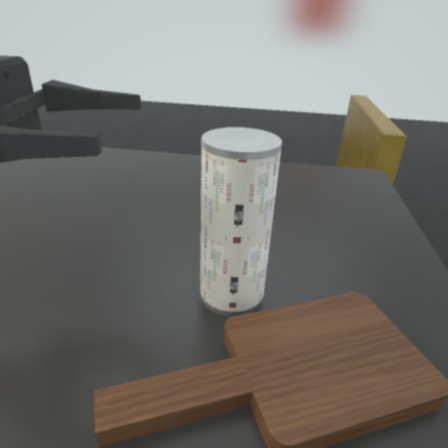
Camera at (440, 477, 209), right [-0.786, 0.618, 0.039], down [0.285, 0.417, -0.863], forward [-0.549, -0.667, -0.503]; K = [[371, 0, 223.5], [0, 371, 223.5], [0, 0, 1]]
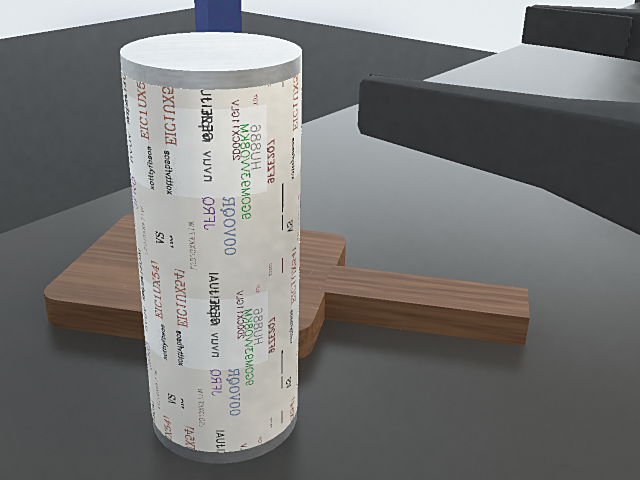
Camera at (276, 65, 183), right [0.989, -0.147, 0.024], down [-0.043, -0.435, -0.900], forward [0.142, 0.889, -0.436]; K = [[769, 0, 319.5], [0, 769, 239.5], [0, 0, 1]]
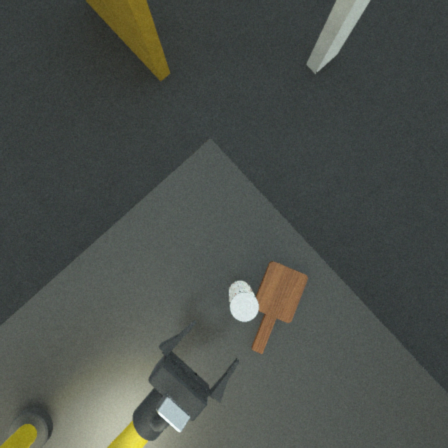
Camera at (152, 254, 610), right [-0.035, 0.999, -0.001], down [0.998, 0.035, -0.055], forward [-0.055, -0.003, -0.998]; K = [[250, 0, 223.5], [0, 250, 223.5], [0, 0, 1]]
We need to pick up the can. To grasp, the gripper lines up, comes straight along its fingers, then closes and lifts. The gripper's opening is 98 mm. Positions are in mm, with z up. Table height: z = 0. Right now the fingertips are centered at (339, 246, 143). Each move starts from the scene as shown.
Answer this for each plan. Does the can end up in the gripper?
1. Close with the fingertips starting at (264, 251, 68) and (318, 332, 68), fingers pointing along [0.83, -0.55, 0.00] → Yes
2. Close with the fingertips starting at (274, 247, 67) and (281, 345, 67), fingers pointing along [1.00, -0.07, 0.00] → Yes
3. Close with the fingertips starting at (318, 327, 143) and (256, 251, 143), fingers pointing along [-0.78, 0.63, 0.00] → No
